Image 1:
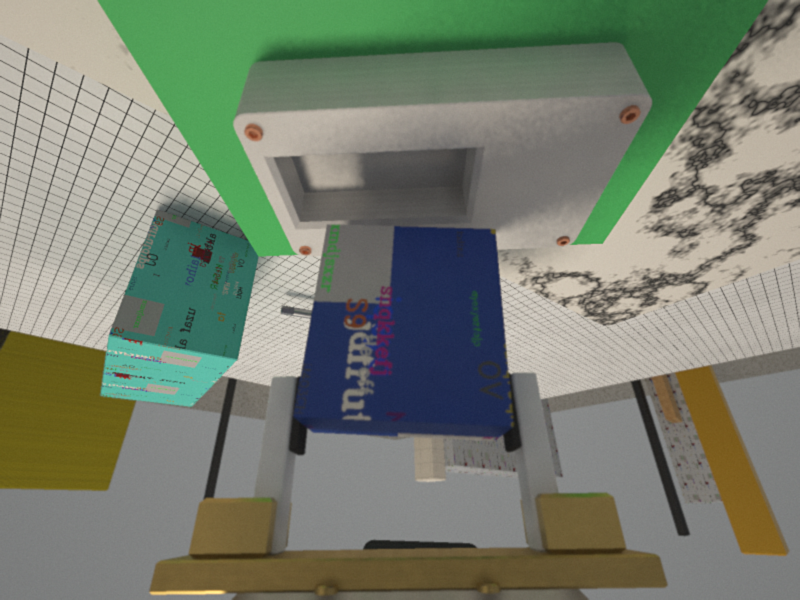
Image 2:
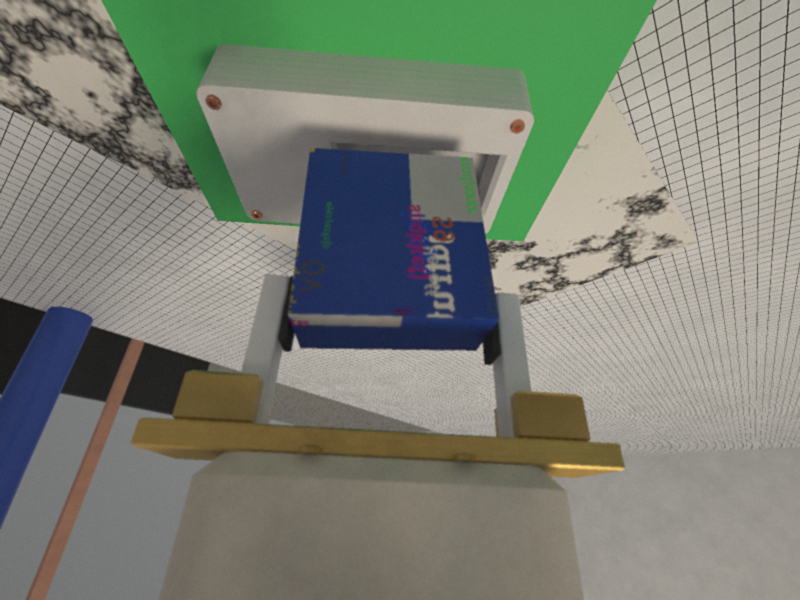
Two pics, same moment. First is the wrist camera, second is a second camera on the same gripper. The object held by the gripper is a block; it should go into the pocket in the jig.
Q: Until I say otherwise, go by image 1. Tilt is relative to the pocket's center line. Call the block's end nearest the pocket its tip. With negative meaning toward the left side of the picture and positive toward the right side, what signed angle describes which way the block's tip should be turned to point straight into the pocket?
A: -3.4°
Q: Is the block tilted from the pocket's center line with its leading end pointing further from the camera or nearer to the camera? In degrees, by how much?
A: 0.4° nearer
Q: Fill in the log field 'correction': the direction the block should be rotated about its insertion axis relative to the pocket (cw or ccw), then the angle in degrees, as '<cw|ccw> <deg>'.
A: ccw 1.8
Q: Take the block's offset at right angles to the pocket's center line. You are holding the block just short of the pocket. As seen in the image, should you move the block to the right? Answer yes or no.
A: No
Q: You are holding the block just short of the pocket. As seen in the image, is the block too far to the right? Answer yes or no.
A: Yes
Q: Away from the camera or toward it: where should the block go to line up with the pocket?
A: Toward it
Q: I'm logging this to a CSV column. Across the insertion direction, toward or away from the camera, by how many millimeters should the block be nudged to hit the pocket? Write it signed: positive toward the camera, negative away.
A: 13
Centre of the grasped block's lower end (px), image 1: (410, 247)
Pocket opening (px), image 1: (378, 193)
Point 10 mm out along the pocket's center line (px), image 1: (378, 215)
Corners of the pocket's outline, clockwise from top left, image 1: (272, 161), (477, 152), (466, 219), (299, 226)
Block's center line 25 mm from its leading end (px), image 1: (407, 309)
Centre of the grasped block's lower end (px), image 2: (390, 178)
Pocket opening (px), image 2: (415, 182)
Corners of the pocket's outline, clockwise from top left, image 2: (335, 146), (500, 158), (481, 213), (341, 203)
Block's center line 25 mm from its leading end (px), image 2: (391, 231)
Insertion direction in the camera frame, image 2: [0.04, -0.87, 0.49]
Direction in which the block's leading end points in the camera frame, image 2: [-0.02, -0.87, 0.49]
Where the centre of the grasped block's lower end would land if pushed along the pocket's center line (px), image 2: (392, 153)
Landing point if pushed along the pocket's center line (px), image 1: (409, 218)
